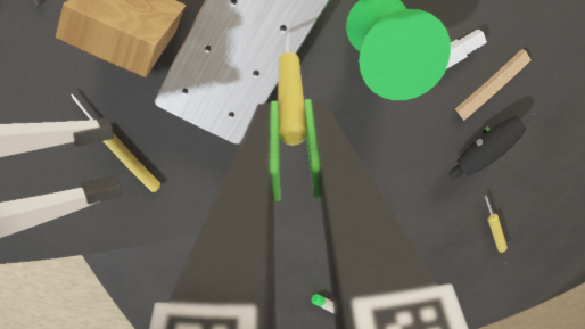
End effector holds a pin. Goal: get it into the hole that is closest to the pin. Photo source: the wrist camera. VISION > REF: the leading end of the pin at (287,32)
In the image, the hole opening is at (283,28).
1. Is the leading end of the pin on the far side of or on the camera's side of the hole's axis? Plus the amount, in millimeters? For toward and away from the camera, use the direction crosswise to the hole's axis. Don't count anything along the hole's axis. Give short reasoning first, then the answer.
Tip at (287,32), hole at (283,28)
Gap along the axis ≈ 0.5 mm
Pushed straight in, it lands at (287,32)
Its miss has a component of 4.2 px away from the camera
Scale that way ≈ 1.9 px/mm
Offset = 4.2 / 1.9 = 2.2 mm
So: far side, 2.2 mm
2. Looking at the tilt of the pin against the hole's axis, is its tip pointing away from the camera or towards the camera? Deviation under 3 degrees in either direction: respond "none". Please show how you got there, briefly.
If it were straight, the pin would be seen about 18° from end-on
It's seen about 22° from end-on
Its back end leans 22 - 18 = 4° away from the camera, so its tip points towards the camera
So: towards
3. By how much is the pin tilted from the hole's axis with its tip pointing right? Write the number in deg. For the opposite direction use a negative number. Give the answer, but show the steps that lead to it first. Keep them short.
Tip at (287,32)
50 mm back along its center line: (289,80)
If it were straight, that would be at (293,71)
The difference has a component of 5.4 px left
At about 2.58 px/mm, that's 5.4 / 2.58 = 2.1 mm
Its back end leans asin(2.1 / 50) = 2° that way, so its tip points right
So: 2
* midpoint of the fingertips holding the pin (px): (291,113)
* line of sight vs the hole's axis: 17 degrees
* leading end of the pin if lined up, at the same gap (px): (283,28)
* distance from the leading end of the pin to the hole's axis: 2.7 mm
